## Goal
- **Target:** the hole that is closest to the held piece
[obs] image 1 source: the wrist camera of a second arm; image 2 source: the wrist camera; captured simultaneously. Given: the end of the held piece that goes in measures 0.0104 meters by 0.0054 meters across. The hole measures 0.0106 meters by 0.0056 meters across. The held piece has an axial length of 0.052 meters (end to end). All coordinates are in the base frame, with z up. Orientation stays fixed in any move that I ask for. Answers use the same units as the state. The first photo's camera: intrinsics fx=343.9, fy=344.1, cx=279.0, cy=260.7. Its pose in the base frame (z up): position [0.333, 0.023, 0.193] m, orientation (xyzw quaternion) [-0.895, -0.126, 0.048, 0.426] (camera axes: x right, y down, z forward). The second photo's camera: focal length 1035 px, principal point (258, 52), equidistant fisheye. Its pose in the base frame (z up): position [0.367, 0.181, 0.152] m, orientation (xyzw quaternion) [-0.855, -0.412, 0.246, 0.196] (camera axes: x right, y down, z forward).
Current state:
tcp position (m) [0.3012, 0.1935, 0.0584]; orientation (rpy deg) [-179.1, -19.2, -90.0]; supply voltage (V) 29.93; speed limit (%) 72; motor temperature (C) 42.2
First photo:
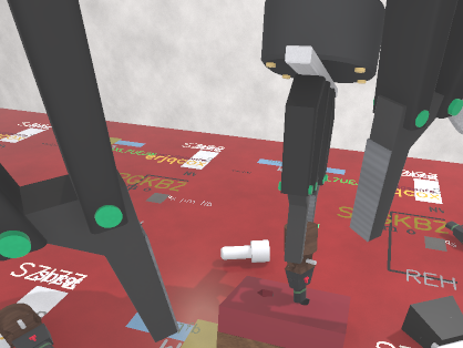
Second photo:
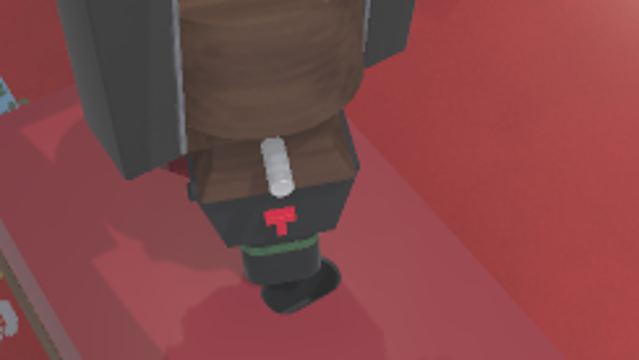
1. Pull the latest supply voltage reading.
29.93 V
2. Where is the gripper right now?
[0.3012, 0.1935, 0.0584]
